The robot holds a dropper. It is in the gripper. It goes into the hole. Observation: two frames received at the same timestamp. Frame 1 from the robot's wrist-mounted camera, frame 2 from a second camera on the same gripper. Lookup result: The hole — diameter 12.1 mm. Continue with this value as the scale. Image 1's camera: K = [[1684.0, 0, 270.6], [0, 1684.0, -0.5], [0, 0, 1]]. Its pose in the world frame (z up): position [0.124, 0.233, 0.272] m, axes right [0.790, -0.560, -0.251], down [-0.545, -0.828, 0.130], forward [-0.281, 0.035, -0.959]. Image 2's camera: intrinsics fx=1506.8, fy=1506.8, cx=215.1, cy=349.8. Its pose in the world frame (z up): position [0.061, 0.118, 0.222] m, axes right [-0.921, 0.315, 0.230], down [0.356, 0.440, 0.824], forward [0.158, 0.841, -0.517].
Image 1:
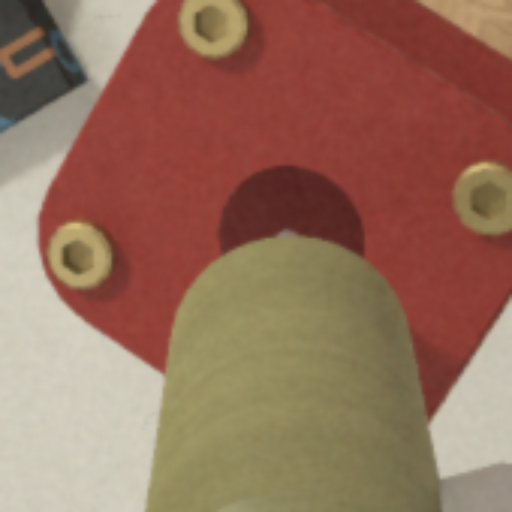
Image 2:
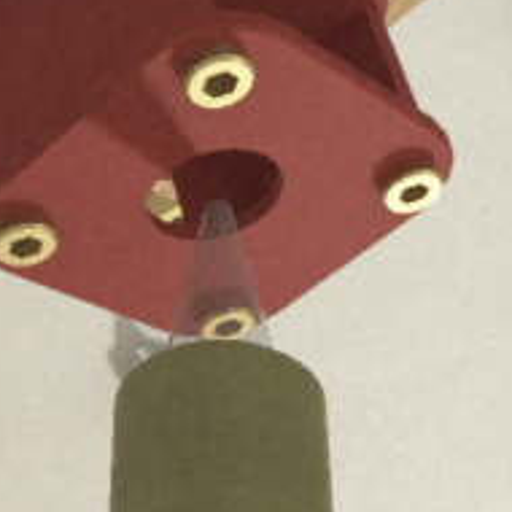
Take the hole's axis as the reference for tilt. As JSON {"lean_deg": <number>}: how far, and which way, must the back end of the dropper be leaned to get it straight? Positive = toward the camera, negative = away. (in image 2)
{"lean_deg": -10}
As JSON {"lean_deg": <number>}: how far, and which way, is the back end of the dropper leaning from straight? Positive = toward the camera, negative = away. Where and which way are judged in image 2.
{"lean_deg": 10}
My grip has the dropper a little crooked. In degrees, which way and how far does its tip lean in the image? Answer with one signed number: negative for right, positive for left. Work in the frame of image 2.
-11°
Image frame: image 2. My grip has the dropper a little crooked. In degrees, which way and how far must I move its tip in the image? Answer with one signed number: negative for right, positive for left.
11°
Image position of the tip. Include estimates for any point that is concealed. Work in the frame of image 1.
(287, 242)
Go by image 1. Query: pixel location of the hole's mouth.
(290, 239)
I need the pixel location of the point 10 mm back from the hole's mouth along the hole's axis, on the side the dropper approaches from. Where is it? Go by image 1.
(258, 274)
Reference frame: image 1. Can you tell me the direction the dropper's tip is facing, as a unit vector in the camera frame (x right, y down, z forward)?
[0.00, -0.20, 0.98]
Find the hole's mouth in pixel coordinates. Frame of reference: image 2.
(215, 196)
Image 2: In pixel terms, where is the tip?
(218, 208)
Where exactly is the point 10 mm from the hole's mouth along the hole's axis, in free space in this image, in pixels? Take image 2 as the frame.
(243, 289)
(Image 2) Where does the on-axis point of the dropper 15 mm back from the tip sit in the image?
(219, 343)
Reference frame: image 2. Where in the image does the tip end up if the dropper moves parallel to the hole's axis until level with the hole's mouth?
(214, 196)
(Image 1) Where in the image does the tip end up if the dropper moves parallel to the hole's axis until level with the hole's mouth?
(291, 238)
